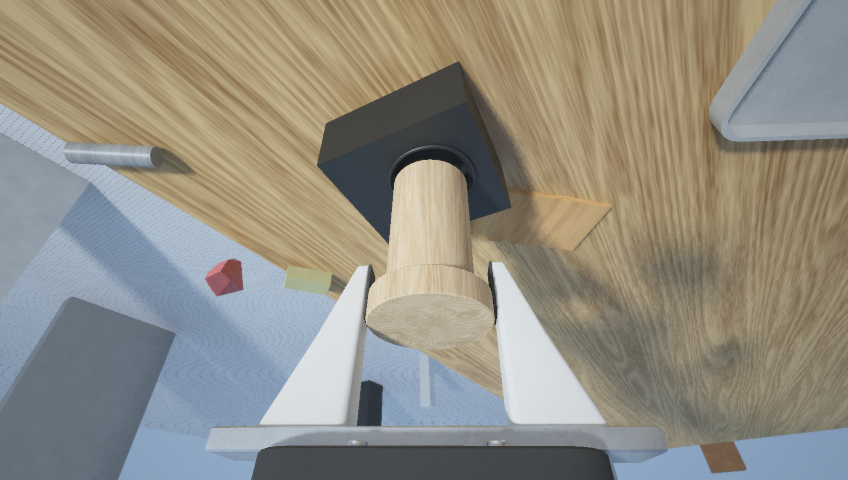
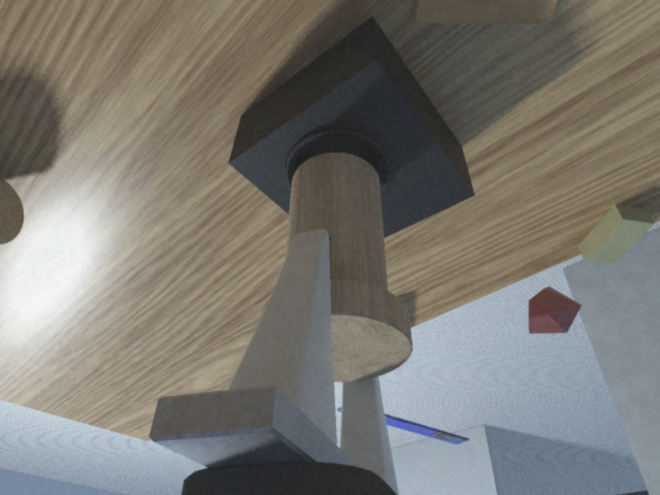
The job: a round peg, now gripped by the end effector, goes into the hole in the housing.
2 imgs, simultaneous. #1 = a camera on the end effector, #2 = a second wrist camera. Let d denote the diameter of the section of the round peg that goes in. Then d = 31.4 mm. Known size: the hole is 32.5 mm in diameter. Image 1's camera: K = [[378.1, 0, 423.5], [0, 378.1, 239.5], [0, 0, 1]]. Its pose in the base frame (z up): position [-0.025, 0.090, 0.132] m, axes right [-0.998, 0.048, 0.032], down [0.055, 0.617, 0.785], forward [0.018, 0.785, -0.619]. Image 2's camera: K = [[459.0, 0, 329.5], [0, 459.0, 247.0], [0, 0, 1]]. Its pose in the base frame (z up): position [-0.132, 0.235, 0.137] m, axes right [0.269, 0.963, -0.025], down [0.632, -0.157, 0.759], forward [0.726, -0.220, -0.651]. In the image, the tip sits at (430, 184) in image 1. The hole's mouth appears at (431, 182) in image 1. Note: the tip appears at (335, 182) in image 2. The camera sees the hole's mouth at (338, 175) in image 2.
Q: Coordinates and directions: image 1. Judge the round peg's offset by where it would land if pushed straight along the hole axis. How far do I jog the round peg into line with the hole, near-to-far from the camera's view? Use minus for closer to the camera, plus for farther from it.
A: +1 mm
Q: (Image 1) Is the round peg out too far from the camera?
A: No
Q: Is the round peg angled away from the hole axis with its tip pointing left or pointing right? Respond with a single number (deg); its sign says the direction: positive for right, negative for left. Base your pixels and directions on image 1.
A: 3
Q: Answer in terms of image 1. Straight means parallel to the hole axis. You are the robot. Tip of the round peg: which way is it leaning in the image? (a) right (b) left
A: a
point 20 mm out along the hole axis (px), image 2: (337, 214)
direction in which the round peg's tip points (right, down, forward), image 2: [0.01, -0.79, 0.62]
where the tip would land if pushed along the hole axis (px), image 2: (336, 177)
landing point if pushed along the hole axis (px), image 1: (430, 180)
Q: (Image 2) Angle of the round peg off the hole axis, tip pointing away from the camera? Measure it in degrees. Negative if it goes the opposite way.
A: -3
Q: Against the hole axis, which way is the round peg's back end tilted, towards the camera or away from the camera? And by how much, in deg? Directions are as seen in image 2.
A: away, 3°
